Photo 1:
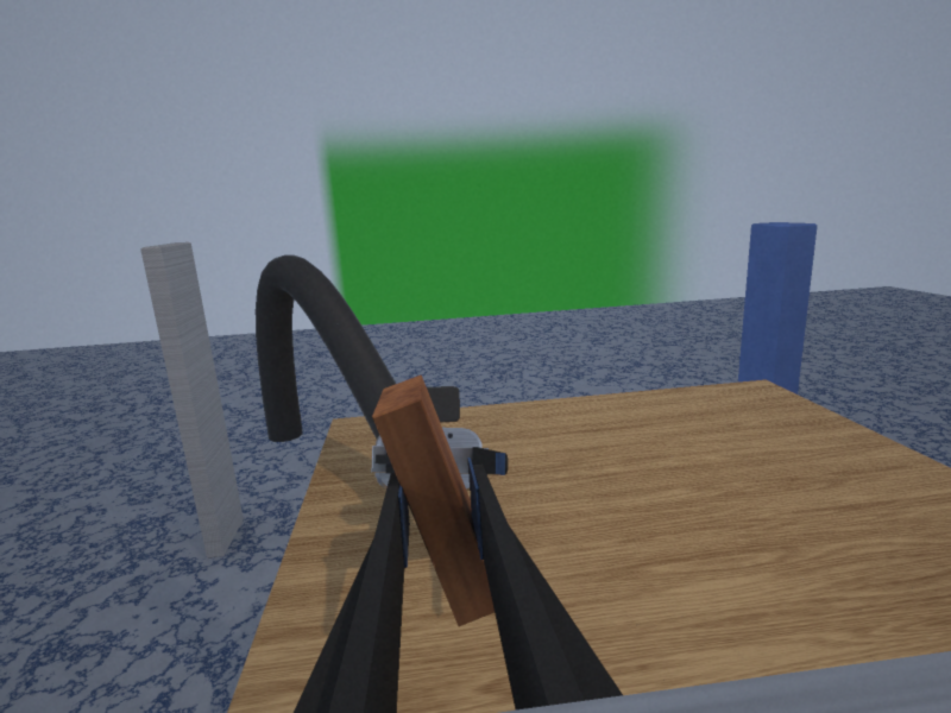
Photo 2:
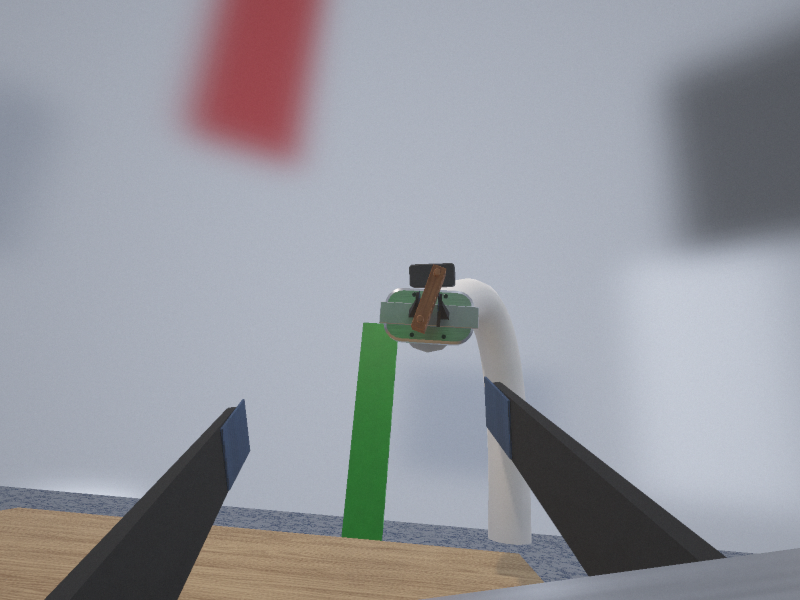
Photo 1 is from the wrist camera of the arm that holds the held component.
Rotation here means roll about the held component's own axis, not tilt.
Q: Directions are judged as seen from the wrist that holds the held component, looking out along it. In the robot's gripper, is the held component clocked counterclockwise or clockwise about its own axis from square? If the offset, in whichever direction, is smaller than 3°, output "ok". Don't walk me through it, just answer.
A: counterclockwise
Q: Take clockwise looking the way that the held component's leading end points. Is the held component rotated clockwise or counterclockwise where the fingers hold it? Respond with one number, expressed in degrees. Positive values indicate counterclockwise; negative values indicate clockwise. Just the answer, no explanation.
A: 17
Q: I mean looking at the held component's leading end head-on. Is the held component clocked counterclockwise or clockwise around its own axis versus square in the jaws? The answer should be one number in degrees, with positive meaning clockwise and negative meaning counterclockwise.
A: 17
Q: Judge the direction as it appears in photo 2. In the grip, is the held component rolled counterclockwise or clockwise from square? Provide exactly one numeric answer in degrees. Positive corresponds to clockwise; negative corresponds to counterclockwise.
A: 17
